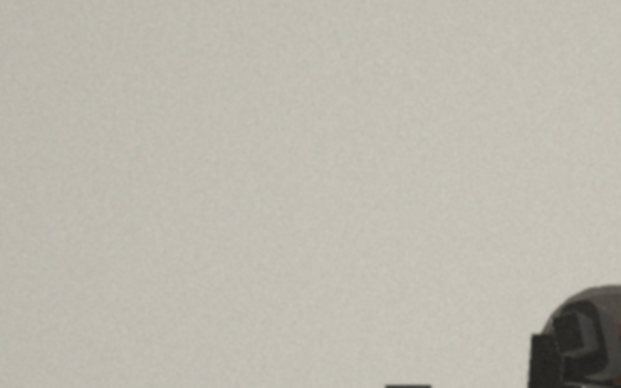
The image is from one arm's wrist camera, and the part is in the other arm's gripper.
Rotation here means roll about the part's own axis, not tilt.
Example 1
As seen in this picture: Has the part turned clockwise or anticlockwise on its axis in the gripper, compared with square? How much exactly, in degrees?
anticlockwise, 17.2°

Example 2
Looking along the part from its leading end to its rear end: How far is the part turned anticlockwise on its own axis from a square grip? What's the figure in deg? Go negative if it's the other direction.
17.2

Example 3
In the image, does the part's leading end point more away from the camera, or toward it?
toward
